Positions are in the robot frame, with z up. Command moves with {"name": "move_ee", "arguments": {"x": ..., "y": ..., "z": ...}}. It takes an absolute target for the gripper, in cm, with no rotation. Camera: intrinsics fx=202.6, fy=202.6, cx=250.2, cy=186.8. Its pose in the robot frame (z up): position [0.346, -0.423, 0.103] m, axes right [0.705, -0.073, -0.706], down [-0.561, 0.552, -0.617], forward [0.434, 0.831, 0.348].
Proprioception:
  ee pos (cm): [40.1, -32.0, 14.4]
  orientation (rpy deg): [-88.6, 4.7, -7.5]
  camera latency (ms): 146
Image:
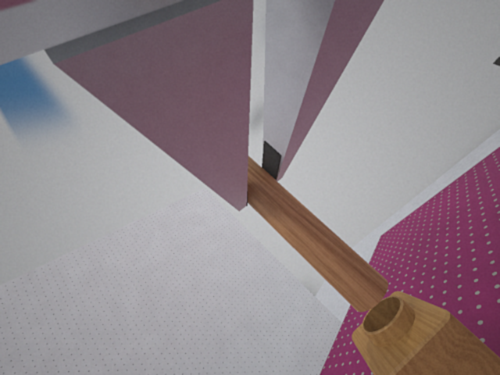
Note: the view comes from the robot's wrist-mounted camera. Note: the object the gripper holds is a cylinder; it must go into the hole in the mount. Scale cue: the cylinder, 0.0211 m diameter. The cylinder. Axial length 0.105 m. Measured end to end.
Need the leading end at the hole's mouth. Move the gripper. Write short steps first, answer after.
Now at [40.1, -32.0, 14.4]
Move by [-0.2, 0.5, -1.0]
x: 40.1 - 0.2 = 39.9
y: -32.0 + 0.5 = -31.5
z: 14.4 - 1.0 = 13.4
Answer: {"name": "move_ee", "arguments": {"x": 39.9, "y": -31.5, "z": 13.4}}
